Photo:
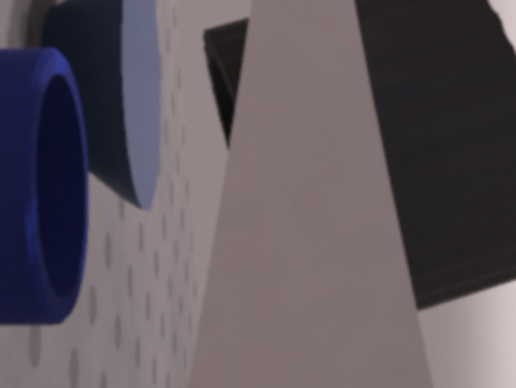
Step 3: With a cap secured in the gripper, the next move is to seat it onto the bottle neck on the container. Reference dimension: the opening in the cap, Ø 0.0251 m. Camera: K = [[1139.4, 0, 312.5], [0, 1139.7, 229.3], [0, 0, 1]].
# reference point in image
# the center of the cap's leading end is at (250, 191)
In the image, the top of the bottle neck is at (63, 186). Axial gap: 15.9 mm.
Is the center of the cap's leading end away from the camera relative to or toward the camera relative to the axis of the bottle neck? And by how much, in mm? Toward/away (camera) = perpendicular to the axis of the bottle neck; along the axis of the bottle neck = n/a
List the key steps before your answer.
Leading end at (250, 191), bottle neck at (63, 186)
Gap along the axis ≈ 15.9 mm
Pushed straight on, it lands at (75, 193)
Its miss has a component of 11.9 px away from the camera
Scale that way ≈ 2.38 px/mm
Offset = 11.9 / 2.38 = 5.0 mm
So: Away, 5.0 mm
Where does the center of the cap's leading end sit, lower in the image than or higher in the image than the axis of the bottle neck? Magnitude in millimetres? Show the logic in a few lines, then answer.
Leading end at (250, 191), bottle neck at (63, 186)
Gap along the axis ≈ 15.9 mm
Pushed straight on, it lands at (75, 193)
Its miss has a component of 7.1 px down in the image
Scale that way ≈ 11.33 px/mm
Offset = 7.1 / 11.33 = 0.6 mm
So: Lower, 0.6 mm
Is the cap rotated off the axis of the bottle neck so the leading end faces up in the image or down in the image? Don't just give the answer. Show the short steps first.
Leading end at (250, 191)
20 mm back along its center line: (457, 129)
If it were straight, that would be at (471, 187)
The difference has a component of 59.2 px up in the image
At about 10.93 px/mm, that's 59.2 / 10.93 = 5.4 mm
Its back end leans asin(5.4 / 20) = 16° that way, so its leading end points down in the image
So: Down
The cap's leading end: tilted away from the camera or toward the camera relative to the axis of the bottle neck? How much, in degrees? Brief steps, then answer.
If it were straight, the cap would be seen about 87° from end-on
It's seen about 94° from end-on
Its back end leans 94 - 87 = 7° away from the camera, so its leading end points toward the camera
So: Toward, 7 deg
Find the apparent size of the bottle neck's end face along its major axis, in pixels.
264 px
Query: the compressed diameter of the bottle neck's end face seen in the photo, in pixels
58 px
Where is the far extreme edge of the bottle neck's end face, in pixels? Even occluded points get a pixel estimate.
(88, 186)
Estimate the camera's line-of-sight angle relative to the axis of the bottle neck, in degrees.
78 deg
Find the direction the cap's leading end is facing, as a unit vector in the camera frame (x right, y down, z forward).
[-0.95, 0.29, -0.12]
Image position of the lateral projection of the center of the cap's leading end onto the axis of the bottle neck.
(247, 184)
